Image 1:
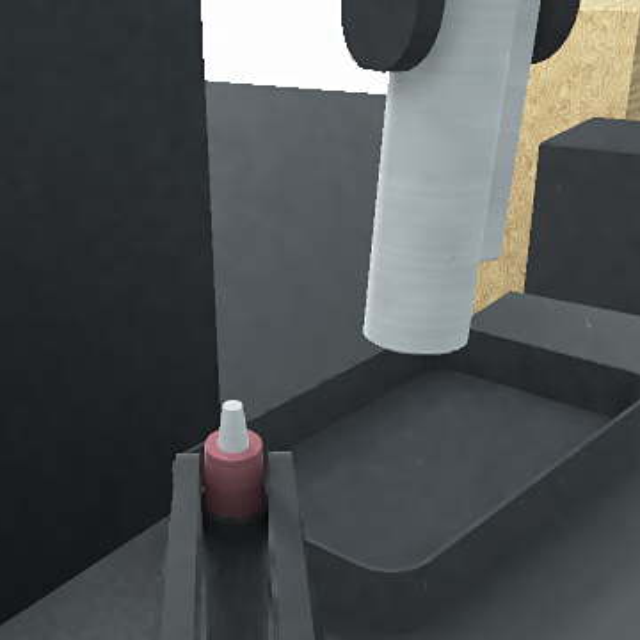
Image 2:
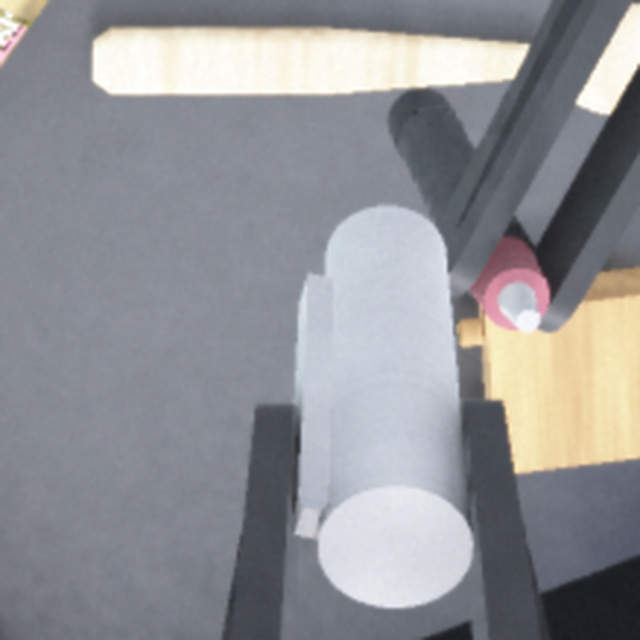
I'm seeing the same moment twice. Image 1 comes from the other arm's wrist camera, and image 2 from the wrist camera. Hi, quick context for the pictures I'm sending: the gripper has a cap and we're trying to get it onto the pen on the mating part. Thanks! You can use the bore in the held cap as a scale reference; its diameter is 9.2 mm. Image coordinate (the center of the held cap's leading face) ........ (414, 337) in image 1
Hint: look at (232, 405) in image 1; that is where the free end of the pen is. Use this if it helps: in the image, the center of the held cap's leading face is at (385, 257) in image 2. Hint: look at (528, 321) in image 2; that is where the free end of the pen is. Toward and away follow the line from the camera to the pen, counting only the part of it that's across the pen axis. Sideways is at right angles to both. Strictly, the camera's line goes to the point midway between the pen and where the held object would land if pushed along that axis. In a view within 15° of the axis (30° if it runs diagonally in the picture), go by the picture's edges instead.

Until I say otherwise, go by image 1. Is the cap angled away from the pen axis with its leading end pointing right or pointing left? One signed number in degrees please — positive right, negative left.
-2

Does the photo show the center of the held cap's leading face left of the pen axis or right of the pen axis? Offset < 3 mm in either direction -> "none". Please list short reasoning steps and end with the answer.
Leading end at (414, 337), pen at (232, 405)
Gap along the axis ≈ 12.3 mm
Pushed straight on, it lands at (406, 421)
Its miss has a component of 174.0 px right
Scale that way ≈ 7.79 px/mm
Offset = 174.0 / 7.79 = 22.3 mm
So: Right

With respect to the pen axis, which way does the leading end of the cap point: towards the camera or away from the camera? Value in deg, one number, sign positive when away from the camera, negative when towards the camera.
-10

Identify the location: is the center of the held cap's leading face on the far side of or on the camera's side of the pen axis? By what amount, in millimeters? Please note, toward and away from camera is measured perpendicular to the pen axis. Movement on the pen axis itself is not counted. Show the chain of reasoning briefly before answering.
Image 1: leading end at (414, 337), pen at (232, 405)
Image 2: leading end at (385, 257), pen at (528, 321)
Let g be the gap along the axis, d the offset away from image 1's camera, and s the offset to the right in image 1
s ≈ 22.3 mm
In image 1 it looks 7.7 mm out along the axis: 0.83 g + 0.56 d - 0.06 s = 7.7
In image 2 it looks -9.6 mm across the axis (right is positive): -0.86 d - 0.52 s = -9.6
Solving: g = 12.5 mm, d = -2.3 mm
So: 2.3 mm to the camera's side
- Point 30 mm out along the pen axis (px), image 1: (228, 189)
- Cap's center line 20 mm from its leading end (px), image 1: (435, 168)
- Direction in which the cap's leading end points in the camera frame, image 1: [0.00, 0.89, 0.45]
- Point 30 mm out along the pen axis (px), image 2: (594, 444)
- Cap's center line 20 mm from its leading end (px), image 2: (389, 362)
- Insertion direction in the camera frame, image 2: [-0.05, -0.44, 0.90]
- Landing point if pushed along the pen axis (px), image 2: (370, 216)

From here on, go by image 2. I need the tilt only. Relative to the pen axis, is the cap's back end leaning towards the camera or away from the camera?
Away

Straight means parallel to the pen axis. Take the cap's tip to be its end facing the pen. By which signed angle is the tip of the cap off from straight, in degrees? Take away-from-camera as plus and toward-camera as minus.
-4°
